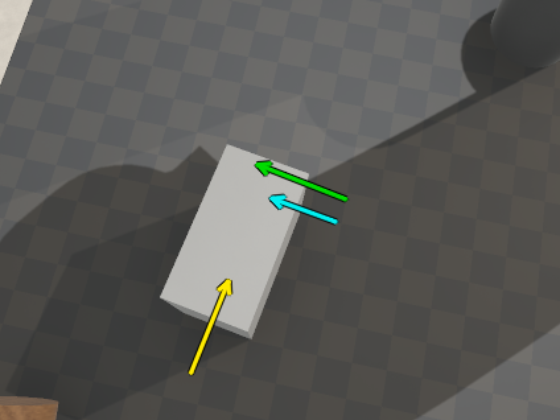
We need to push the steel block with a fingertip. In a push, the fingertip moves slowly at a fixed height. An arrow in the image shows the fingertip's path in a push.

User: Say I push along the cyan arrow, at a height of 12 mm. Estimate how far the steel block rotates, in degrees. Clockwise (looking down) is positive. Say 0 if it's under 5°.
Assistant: -33
